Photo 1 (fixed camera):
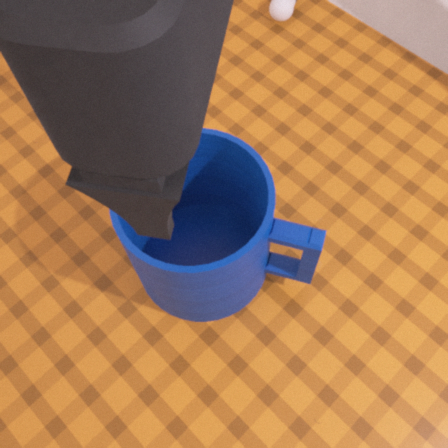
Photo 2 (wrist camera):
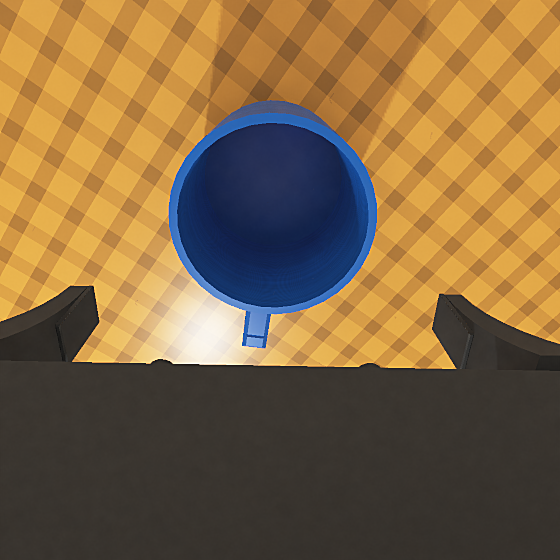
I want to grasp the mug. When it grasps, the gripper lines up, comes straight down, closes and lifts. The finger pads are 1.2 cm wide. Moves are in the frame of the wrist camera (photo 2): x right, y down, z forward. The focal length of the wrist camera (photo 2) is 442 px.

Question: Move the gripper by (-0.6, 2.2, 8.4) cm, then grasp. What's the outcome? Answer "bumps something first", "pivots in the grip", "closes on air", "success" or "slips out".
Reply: closes on air

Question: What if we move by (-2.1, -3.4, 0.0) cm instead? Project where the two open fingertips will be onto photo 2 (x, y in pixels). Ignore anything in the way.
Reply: (19, 182) and (359, 192)

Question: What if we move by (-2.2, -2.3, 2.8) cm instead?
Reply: (66, 230) and (342, 237)

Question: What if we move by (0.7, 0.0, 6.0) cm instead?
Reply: (174, 296) and (401, 301)

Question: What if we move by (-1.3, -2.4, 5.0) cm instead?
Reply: (116, 234) and (357, 240)

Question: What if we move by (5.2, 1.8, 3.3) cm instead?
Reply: (285, 351) and (549, 356)

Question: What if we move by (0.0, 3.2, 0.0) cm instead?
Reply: (97, 420) and (435, 425)

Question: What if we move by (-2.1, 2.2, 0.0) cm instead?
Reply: (21, 382) and (361, 388)
